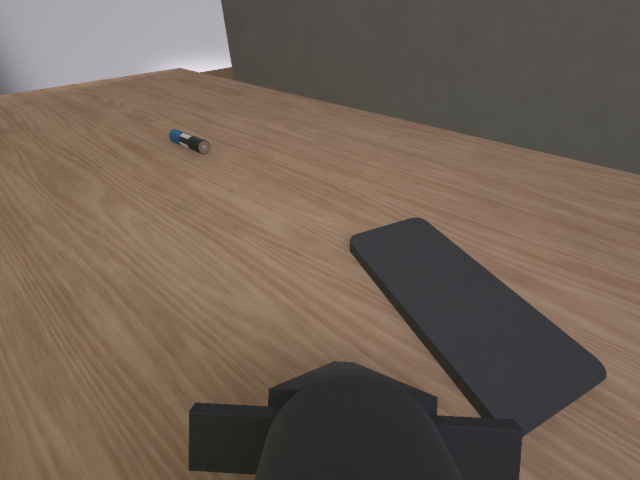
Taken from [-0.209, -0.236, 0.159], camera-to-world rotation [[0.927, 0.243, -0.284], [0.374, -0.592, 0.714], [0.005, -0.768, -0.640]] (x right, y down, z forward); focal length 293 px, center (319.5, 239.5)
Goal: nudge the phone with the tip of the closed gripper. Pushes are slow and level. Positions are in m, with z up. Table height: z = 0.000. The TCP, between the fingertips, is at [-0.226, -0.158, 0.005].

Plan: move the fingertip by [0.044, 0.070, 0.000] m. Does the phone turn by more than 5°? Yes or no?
No
